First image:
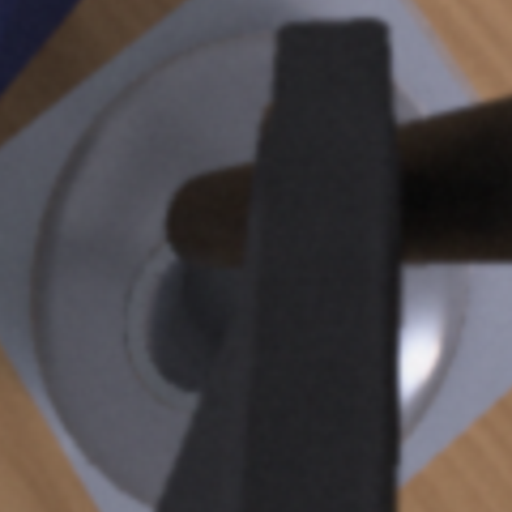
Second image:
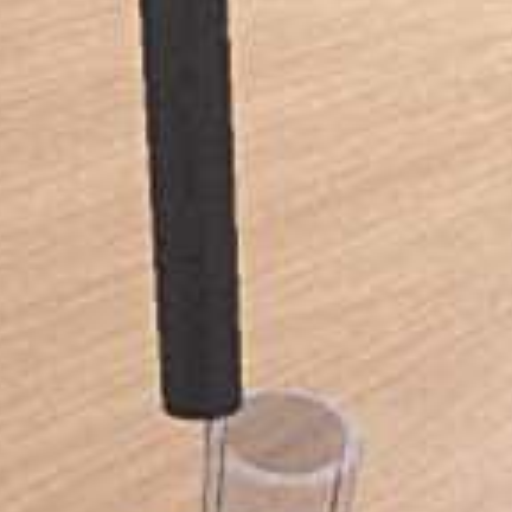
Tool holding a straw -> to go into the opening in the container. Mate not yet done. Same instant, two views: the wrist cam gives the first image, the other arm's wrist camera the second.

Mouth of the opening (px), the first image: x=209, y=317
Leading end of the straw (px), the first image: x=208, y=220
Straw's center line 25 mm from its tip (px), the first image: x=253, y=213
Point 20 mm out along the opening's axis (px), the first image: x=182, y=348
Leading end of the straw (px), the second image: x=202, y=404
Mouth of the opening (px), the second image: x=284, y=432
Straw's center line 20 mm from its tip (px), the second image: x=194, y=219
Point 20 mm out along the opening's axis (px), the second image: x=301, y=276
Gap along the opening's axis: 3.3 mm
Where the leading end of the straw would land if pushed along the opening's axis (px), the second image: x=201, y=428
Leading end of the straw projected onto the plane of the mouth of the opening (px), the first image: x=212, y=217
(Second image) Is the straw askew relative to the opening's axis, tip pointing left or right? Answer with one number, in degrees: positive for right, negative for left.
6
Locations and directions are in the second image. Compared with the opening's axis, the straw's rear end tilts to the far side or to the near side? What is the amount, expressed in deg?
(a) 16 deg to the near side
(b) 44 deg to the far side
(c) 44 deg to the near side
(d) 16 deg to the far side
d
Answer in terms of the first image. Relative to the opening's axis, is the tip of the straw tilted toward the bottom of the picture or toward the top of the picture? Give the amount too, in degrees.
Down, 6 deg
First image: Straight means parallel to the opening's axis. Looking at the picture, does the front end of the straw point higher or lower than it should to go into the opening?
lower
